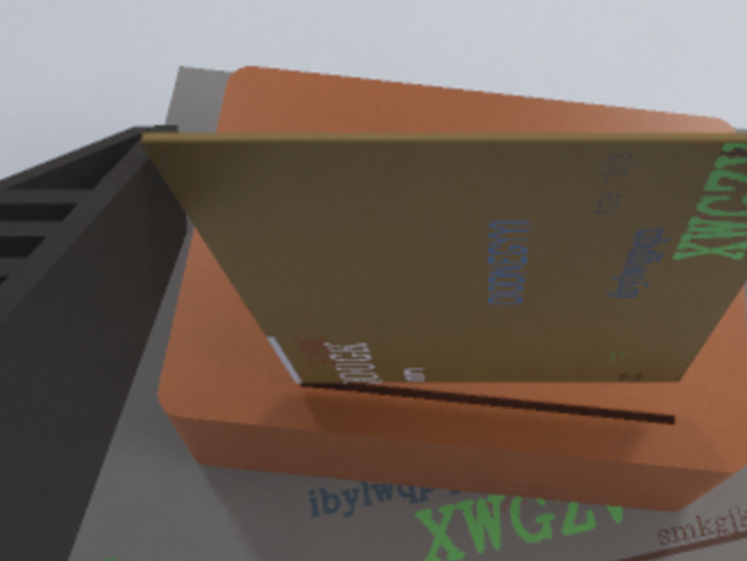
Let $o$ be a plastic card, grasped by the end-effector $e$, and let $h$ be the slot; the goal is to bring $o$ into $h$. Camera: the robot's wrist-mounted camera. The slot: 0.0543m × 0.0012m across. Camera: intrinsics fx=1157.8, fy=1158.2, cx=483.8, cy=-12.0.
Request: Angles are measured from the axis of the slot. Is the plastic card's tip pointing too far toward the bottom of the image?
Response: No
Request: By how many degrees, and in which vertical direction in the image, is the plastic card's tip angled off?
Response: 2° up
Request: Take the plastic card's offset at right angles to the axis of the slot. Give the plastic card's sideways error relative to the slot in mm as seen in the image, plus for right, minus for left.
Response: -0.6 mm
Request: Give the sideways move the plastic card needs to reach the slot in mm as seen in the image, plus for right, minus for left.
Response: +0.6 mm
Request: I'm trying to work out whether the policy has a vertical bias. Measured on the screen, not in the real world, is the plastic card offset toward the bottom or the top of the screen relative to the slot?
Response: Top
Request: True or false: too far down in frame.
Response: False
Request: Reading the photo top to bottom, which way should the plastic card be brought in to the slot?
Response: Toward the bottom
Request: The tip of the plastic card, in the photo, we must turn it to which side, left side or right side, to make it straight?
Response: left
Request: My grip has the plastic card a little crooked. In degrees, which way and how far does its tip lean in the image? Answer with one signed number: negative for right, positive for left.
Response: -5°
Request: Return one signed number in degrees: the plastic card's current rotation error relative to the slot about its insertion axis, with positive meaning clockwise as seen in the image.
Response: -5
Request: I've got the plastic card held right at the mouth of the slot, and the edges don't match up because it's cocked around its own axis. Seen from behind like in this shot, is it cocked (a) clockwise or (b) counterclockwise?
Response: b
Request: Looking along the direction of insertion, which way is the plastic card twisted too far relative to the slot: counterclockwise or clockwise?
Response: counterclockwise
